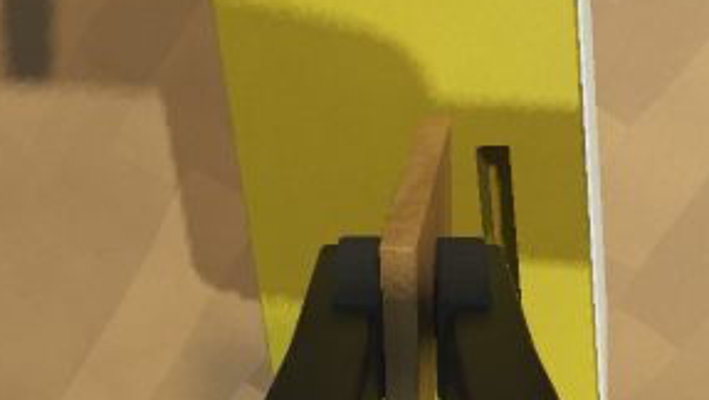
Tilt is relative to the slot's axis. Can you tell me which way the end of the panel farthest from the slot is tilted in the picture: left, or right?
Right
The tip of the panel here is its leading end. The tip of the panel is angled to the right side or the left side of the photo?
It is angled to the left side.
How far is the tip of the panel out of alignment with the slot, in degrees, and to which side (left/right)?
2 degrees, left
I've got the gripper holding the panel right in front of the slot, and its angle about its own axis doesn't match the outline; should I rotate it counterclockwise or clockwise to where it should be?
Rotate it 6° counterclockwise.
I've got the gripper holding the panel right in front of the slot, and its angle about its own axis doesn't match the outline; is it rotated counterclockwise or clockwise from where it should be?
It's rotated 6° clockwise from where it should be.
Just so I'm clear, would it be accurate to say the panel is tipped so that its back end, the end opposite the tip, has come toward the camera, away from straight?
No
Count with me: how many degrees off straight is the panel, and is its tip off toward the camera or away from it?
6 degrees, toward the camera.
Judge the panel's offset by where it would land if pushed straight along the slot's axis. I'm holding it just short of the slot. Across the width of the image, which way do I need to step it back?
To the right.
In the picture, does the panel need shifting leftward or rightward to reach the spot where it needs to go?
It needs shifting rightward.
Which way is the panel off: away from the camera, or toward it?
toward
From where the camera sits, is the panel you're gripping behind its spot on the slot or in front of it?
In front
